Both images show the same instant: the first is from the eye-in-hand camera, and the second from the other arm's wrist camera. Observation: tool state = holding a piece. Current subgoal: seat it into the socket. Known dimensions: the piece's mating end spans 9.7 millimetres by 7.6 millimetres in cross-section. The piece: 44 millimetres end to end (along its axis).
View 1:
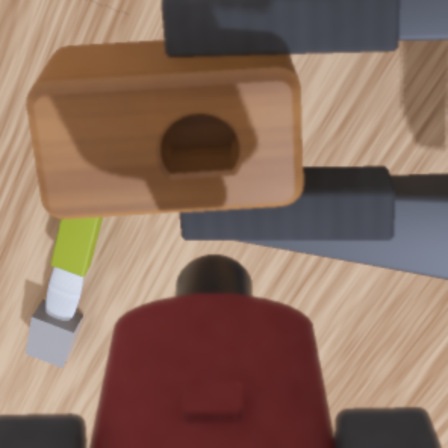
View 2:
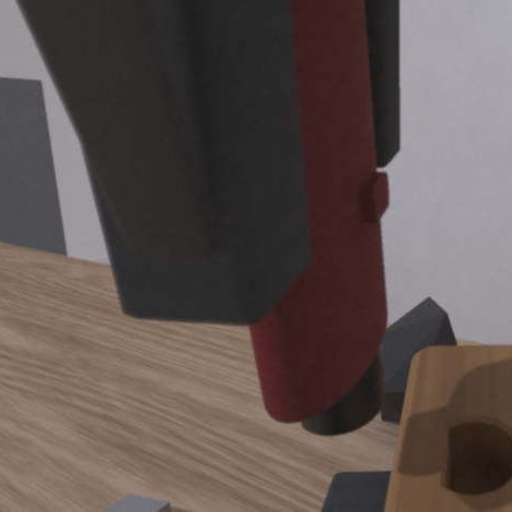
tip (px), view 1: (214, 285)
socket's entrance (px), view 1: (200, 152)
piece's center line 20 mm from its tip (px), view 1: (213, 414)
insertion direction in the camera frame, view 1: [-0.03, -0.31, 0.95]
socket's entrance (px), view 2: (474, 452)
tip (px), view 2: (341, 404)
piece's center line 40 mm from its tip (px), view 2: (291, 6)
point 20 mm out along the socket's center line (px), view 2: (472, 306)
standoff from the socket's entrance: 8 mm
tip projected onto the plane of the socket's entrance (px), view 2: (349, 461)
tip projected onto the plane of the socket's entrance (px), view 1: (213, 245)
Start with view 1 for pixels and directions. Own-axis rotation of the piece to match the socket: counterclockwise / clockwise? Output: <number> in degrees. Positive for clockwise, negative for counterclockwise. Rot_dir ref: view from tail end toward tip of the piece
-3
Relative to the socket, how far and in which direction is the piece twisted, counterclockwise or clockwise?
It's twisted 3° clockwise.
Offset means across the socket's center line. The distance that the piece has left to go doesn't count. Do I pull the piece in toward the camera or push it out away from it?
Pull it in toward the camera, 14 mm.
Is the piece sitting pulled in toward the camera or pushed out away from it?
Pushed out away from the camera, 14 mm.
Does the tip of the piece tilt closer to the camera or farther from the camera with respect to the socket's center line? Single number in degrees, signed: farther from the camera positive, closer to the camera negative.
0
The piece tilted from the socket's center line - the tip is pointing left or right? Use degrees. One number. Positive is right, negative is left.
1
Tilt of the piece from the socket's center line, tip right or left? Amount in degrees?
right, 1°
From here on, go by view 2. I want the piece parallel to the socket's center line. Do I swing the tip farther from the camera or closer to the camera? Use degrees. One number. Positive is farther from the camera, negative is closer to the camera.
1
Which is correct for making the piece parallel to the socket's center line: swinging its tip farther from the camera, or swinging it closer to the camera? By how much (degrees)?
farther, 1°
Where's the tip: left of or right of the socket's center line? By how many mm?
left, 14 mm
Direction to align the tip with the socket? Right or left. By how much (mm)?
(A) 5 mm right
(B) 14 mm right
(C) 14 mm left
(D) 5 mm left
B
